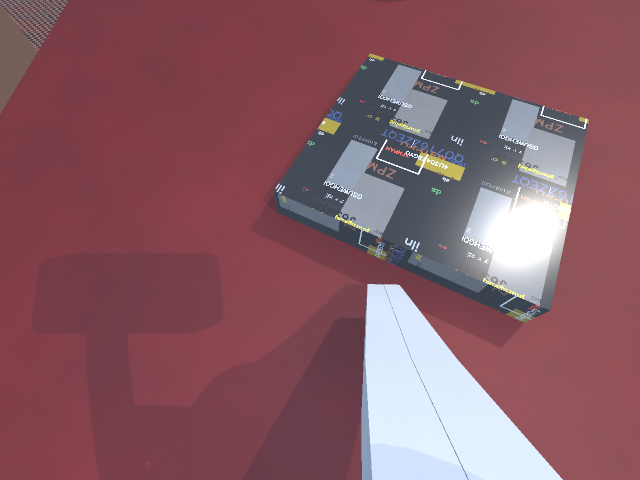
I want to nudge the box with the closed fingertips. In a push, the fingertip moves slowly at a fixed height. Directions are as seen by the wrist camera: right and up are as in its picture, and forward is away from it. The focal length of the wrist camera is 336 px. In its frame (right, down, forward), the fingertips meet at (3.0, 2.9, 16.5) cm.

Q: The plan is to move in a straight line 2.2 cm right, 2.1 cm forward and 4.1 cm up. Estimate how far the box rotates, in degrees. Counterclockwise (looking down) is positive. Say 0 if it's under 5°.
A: 0

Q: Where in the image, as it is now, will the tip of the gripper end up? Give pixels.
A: (414, 218)

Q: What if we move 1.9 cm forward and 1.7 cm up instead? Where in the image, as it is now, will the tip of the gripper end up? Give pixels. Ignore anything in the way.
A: (375, 261)
